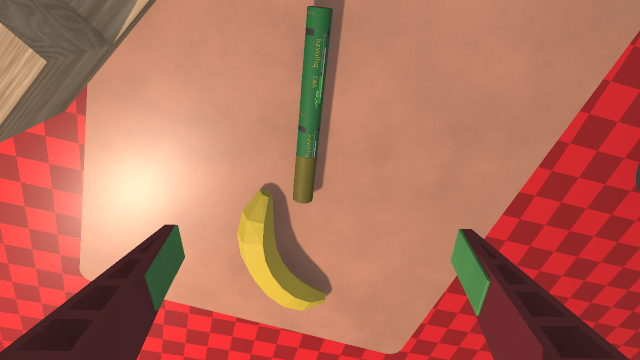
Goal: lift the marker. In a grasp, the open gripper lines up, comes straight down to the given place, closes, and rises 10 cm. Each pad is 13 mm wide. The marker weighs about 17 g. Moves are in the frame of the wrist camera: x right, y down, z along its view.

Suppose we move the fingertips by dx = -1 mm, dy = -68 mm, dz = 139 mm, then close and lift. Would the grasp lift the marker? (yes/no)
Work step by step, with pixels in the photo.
Open fingertips: (256, 113) and (378, 115)
Their height above the table: 7 mm
Way in: clear.
The fingers overlap it by 9 mm from their tips.
Width at the pads: 16 mm
Once gripped, the pads press on it head-on.
Weight: about 17 g
Center of mass: (310, 116), 1 mm horizontally from the middle of where it's gripped
The pads can hold that.
Answer: yes

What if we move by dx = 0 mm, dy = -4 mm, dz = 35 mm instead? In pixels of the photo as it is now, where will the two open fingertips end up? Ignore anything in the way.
(214, 218) and (422, 221)

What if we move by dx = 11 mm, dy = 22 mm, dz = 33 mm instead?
(239, 279) and (450, 282)
